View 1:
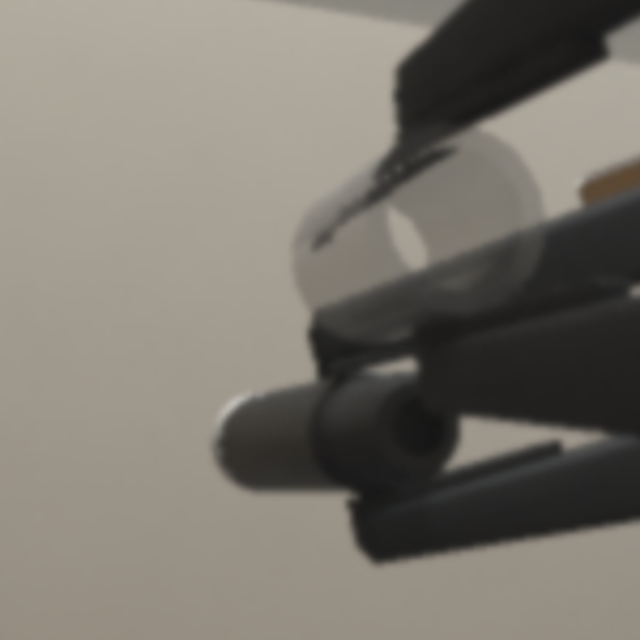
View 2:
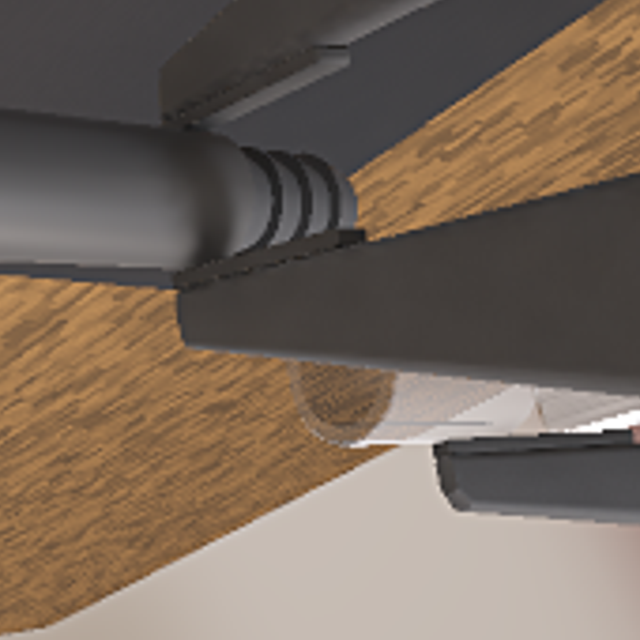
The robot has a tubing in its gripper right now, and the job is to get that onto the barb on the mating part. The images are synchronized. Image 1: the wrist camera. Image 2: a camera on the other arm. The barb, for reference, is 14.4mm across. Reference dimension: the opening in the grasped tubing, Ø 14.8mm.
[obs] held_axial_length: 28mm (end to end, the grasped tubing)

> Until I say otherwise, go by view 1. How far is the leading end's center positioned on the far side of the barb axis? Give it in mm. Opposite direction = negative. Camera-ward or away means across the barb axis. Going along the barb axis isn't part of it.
-1.6
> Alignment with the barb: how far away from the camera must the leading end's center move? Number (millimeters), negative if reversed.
1.6
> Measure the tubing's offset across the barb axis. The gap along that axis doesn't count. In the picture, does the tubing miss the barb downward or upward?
It misses upward in the picture.
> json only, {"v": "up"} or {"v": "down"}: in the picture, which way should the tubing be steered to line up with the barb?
{"v": "down"}
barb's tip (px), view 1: (418, 426)
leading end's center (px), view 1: (369, 262)
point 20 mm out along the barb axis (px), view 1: (480, 420)
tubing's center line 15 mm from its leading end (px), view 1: (412, 240)
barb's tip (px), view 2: (325, 211)
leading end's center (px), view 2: (339, 370)
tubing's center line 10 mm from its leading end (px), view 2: (392, 371)
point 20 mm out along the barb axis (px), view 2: (427, 219)
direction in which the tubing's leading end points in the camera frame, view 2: [-0.84, -0.04, -0.54]
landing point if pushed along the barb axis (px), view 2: (324, 370)
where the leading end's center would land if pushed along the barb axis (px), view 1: (362, 265)
